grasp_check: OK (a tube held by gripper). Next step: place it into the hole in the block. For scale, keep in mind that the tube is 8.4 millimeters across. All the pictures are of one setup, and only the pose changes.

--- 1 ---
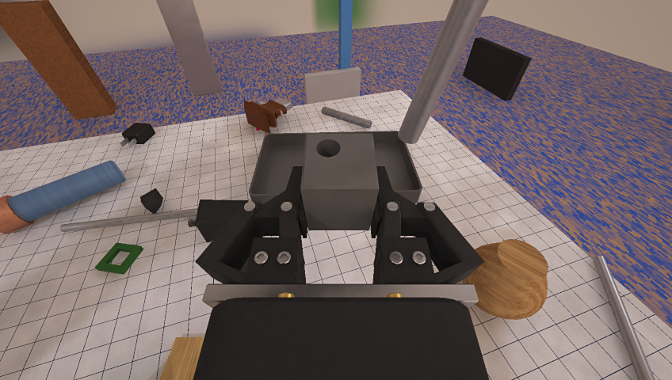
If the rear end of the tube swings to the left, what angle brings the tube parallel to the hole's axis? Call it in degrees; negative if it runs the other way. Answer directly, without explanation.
+8
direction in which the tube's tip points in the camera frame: [-0.15, 0.63, 0.76]

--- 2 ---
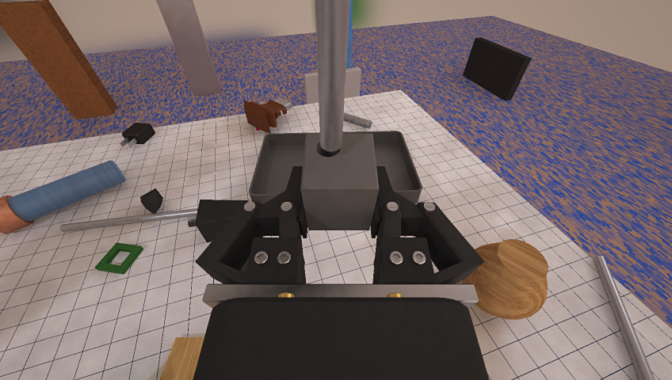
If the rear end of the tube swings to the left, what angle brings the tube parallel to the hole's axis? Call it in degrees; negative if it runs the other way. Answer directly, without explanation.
+1
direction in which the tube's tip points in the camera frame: [-0.02, 0.60, 0.80]

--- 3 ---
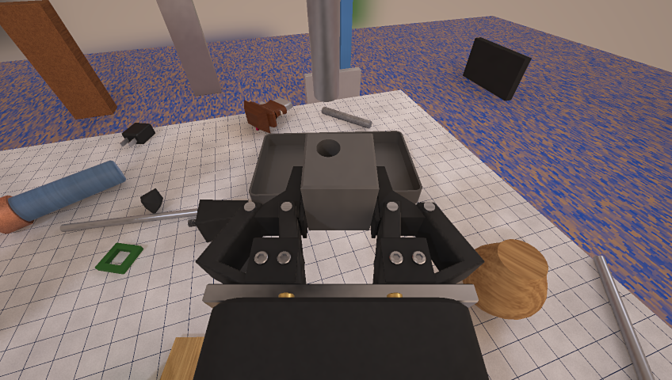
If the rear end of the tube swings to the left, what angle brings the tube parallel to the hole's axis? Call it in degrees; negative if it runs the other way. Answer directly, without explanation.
0
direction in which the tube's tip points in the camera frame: [0.00, 0.57, 0.82]

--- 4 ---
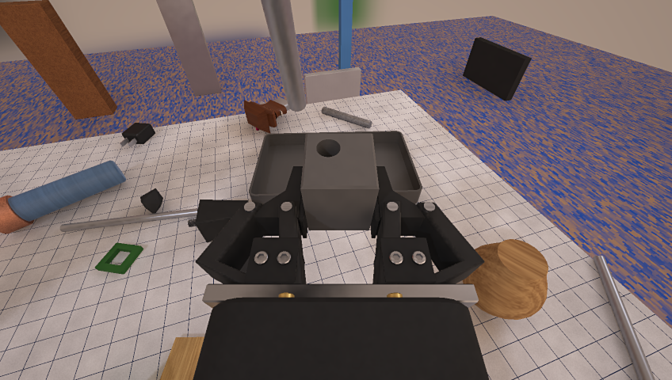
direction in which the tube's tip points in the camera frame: [-0.01, 0.32, 0.95]

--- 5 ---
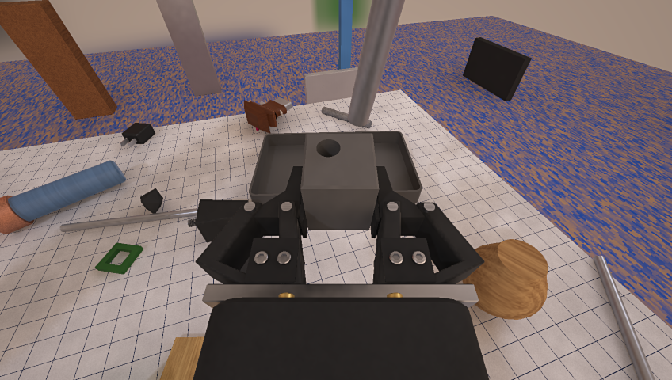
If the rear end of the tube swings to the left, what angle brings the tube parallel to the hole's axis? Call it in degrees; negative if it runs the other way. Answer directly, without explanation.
+7
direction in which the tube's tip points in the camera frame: [-0.13, 0.53, 0.84]

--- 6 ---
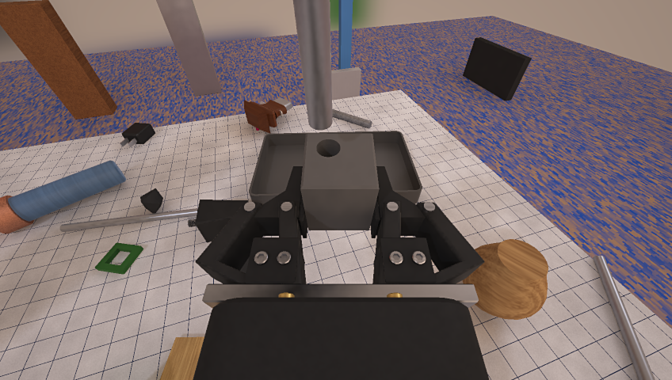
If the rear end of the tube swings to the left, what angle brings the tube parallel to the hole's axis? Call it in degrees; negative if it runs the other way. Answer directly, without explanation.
-1
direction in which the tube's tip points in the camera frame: [0.01, 0.53, 0.85]

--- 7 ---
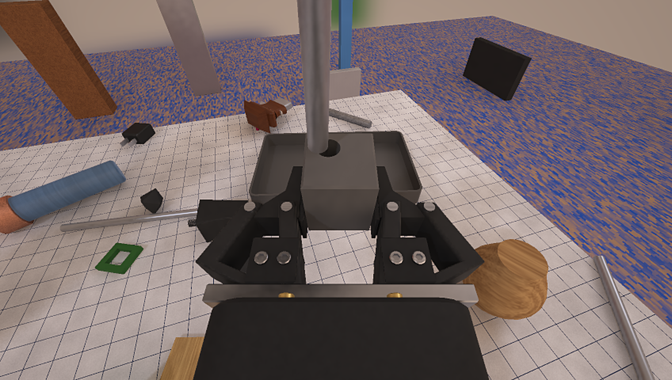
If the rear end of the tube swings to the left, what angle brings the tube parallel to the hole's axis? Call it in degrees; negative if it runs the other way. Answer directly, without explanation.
+2
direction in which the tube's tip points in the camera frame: [-0.04, 0.52, 0.85]

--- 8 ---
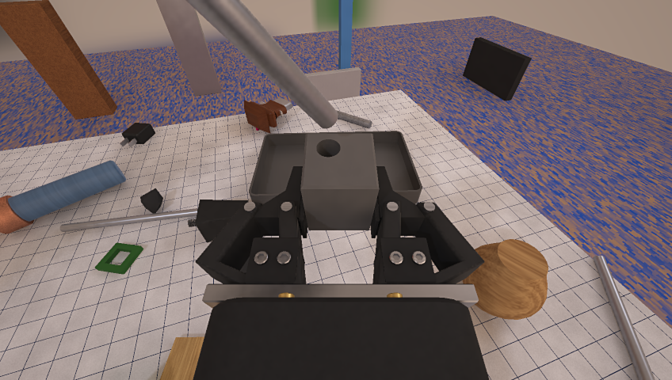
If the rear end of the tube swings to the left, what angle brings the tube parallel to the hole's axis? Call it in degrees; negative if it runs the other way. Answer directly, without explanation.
-28
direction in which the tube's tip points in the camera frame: [0.46, 0.28, 0.84]
